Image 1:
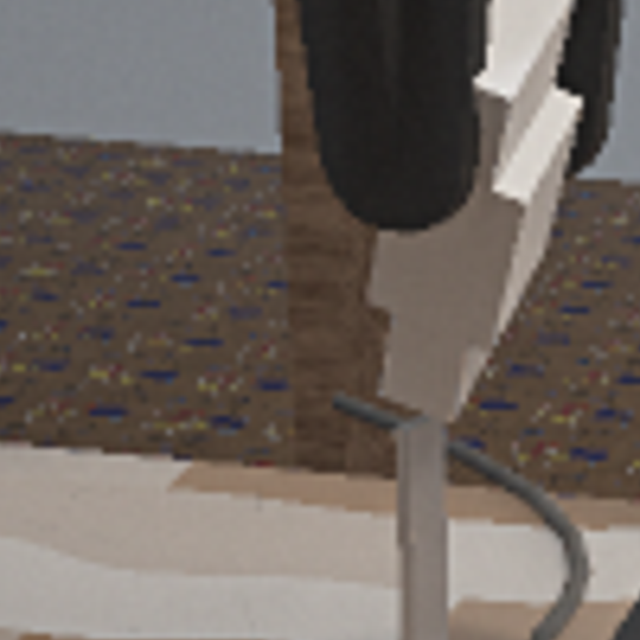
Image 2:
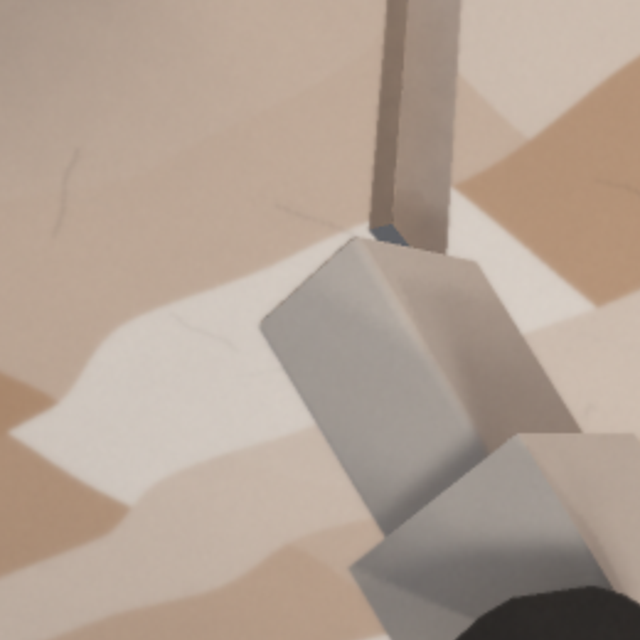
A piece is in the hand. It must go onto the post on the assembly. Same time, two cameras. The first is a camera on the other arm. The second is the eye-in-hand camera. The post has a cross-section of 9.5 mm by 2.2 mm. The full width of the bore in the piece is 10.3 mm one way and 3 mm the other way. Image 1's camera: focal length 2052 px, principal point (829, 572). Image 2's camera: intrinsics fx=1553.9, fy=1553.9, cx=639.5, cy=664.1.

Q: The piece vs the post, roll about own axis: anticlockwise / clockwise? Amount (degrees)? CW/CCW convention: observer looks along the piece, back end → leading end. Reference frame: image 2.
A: Anticlockwise, 12°
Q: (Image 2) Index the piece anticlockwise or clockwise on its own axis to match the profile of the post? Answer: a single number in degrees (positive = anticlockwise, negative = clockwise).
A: -12
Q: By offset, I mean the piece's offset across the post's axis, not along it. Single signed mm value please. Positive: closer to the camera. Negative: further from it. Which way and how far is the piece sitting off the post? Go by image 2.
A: 4.6
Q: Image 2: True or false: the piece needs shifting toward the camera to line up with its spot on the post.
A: False
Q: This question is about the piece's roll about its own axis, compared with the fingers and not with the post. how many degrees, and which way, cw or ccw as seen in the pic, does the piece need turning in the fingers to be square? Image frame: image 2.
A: 18° cw
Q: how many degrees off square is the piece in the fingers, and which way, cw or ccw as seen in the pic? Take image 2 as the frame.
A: 18° ccw
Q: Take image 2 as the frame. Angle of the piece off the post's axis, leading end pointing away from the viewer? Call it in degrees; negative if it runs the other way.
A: -9
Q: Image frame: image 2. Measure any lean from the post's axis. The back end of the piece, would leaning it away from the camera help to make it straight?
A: No
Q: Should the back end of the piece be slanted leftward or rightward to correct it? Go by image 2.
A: It should be slanted leftward.
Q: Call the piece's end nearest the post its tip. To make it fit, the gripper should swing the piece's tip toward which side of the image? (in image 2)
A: Right
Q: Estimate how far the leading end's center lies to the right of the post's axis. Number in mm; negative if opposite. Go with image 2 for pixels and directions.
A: -2.8
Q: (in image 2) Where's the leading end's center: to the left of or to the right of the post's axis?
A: Left
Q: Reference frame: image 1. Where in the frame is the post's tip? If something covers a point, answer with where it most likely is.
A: (419, 420)
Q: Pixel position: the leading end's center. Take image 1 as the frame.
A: (439, 365)
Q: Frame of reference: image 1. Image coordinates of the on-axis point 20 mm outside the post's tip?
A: (416, 283)
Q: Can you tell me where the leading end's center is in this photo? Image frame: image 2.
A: (371, 290)
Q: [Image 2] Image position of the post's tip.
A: (407, 260)
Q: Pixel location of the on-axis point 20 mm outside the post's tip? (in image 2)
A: (393, 469)
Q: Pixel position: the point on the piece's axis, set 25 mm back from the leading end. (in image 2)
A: (533, 555)
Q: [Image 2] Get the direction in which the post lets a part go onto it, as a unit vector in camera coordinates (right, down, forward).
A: [0.00, -0.93, 0.38]
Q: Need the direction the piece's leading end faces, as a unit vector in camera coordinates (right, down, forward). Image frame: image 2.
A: [-0.52, -0.85, 0.10]
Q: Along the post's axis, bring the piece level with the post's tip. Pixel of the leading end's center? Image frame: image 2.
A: (376, 222)
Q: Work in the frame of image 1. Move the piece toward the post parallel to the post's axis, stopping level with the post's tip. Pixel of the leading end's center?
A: (440, 409)
